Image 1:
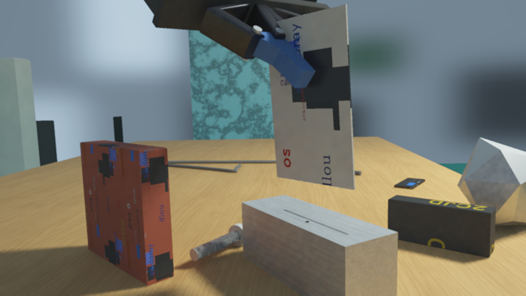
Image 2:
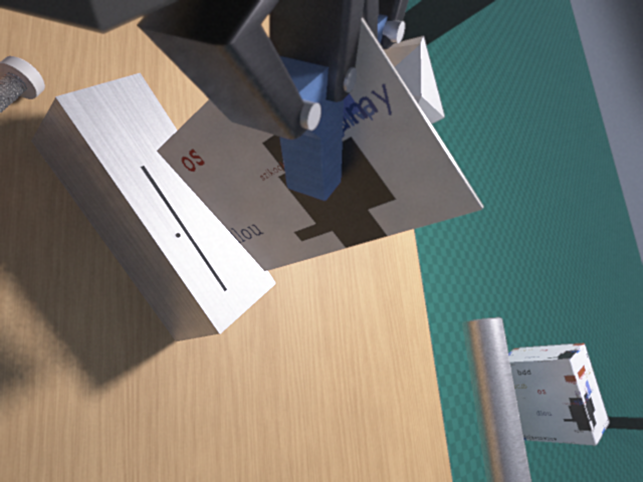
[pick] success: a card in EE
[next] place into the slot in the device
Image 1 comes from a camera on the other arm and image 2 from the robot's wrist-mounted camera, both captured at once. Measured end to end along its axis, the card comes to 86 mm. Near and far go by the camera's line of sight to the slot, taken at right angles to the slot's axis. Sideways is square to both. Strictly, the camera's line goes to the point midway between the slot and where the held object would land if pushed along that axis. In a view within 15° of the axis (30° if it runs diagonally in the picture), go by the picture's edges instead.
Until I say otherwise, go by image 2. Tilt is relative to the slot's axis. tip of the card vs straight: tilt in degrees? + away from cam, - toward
+4°
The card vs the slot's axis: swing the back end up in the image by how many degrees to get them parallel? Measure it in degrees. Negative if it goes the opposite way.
0
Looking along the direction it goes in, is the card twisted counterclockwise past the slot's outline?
Yes.
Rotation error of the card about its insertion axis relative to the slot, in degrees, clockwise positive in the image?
-10
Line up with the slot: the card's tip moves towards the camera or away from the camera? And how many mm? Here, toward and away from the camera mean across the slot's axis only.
0 mm
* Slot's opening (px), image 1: (312, 220)
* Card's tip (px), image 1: (312, 183)
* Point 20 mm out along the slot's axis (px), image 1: (312, 184)
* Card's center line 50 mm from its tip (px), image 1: (306, 88)
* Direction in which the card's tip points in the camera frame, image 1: [0.08, 0.99, 0.15]
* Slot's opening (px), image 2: (185, 230)
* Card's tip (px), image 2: (213, 214)
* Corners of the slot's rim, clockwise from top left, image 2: (140, 168), (144, 166), (227, 288), (223, 291)
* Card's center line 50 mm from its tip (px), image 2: (304, 164)
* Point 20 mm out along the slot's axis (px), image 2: (212, 215)
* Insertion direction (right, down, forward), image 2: [-0.67, 0.24, 0.70]
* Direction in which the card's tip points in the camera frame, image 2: [-0.64, 0.21, 0.74]
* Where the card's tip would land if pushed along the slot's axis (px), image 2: (185, 229)
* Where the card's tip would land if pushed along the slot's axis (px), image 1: (313, 220)
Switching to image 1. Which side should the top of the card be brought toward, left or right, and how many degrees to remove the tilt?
Right, 3°
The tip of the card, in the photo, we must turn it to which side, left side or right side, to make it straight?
left
